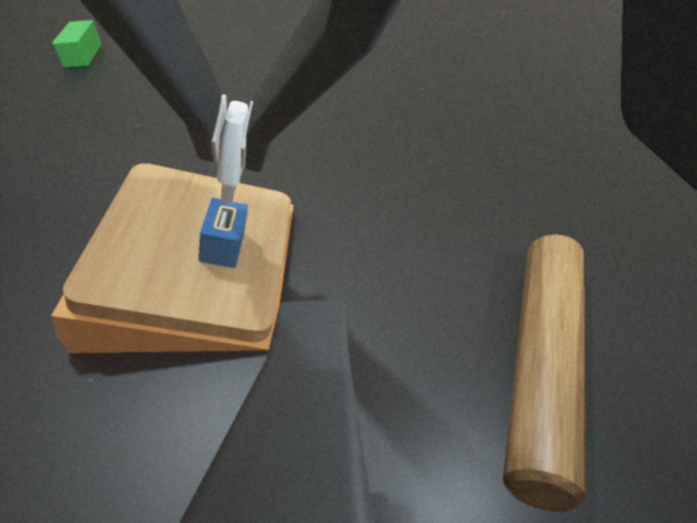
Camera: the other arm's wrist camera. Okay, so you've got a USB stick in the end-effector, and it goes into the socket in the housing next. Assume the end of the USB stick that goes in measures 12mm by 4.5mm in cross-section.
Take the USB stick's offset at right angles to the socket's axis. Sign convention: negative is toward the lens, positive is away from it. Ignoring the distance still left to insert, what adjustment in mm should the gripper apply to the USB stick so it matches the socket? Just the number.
-5.3

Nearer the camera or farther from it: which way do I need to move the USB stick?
Nearer the camera.

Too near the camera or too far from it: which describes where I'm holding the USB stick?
Too far from it.

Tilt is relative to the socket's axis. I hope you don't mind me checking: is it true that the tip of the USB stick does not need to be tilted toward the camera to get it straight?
No

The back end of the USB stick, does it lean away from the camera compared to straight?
No

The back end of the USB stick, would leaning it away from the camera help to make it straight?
Yes
